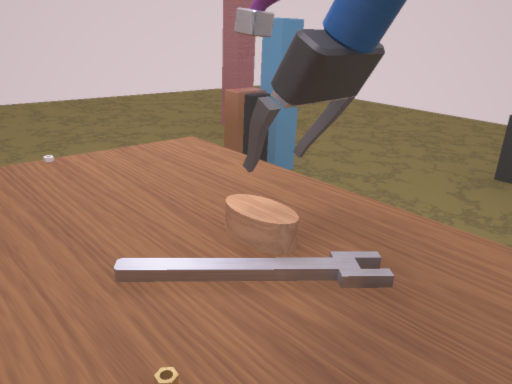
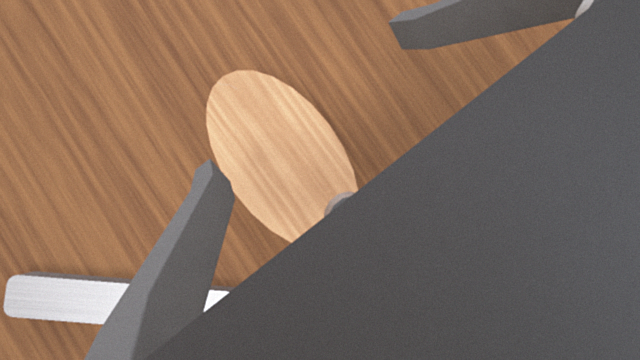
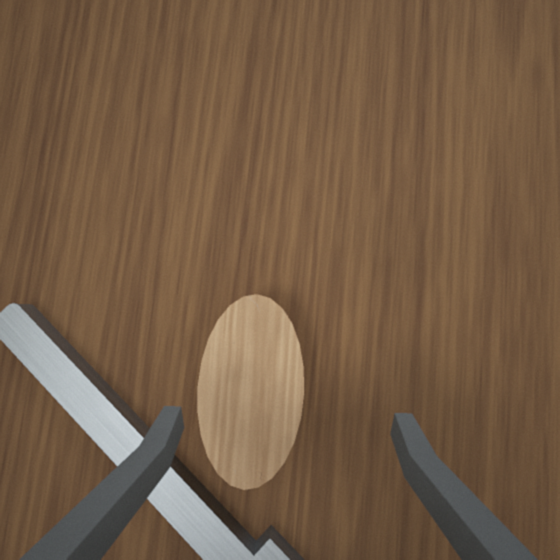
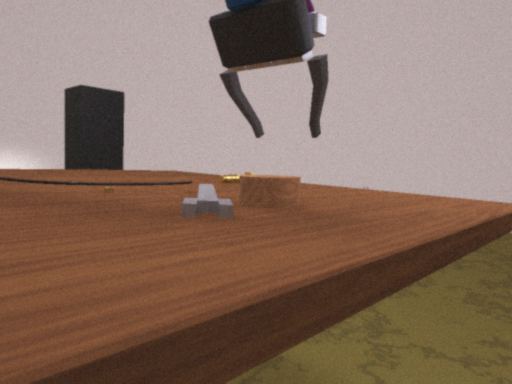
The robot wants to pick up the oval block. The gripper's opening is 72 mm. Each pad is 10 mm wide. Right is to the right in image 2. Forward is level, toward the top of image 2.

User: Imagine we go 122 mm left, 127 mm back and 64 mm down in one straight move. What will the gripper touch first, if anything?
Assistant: Nothing
